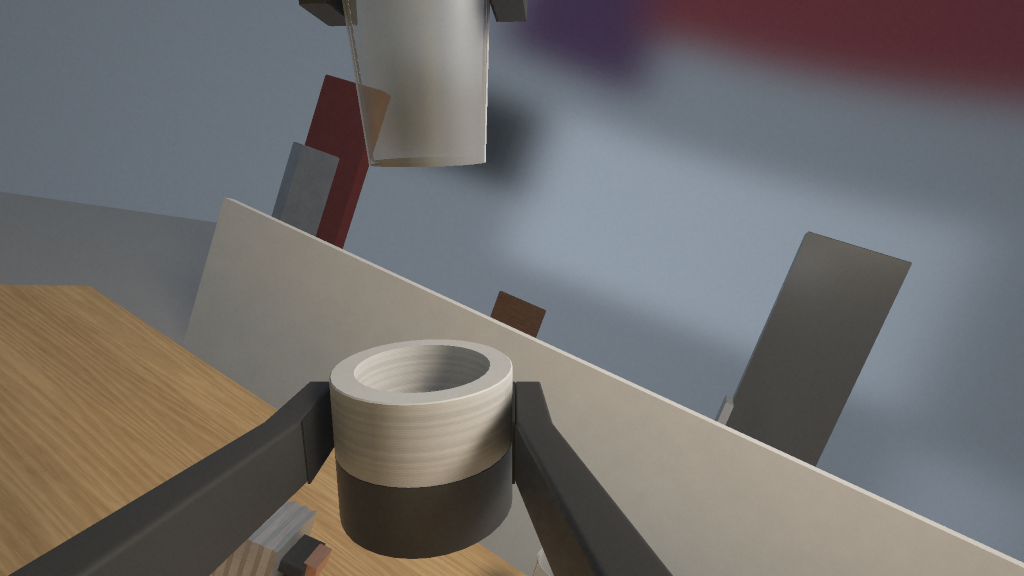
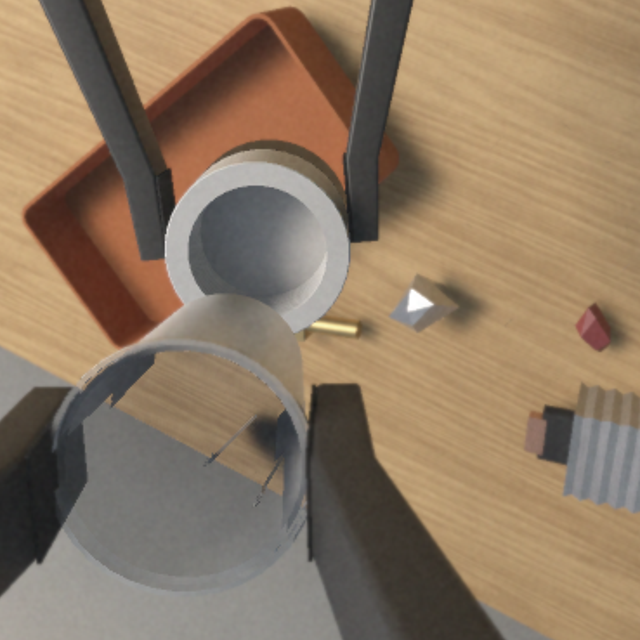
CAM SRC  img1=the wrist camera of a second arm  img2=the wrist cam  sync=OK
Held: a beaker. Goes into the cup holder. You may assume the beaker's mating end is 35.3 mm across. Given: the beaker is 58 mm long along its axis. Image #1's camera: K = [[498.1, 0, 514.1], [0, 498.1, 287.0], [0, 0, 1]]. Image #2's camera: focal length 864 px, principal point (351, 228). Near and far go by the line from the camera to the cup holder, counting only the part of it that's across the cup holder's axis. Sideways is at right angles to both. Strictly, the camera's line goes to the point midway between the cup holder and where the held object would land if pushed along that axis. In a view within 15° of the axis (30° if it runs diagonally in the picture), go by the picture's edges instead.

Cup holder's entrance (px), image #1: (423, 365)
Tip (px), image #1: (428, 162)
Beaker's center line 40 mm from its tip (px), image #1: (418, 17)
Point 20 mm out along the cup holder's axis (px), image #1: (421, 303)
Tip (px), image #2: (226, 367)
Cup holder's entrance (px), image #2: (257, 253)
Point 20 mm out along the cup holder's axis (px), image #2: (250, 273)
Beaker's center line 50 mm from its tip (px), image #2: (189, 452)
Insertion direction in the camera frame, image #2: [0.00, -0.24, 0.97]
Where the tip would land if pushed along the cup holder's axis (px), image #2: (254, 285)
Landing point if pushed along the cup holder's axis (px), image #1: (434, 355)
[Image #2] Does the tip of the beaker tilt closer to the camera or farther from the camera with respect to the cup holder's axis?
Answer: Farther
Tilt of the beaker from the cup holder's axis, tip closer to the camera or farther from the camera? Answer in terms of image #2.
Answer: Farther
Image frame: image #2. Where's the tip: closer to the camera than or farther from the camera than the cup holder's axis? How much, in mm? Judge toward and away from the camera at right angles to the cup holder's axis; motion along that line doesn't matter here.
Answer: Farther, 9.8 mm
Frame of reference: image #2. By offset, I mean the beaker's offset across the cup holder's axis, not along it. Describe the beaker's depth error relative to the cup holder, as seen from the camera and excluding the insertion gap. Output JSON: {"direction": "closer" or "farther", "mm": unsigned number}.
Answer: {"direction": "farther", "mm": 9.8}
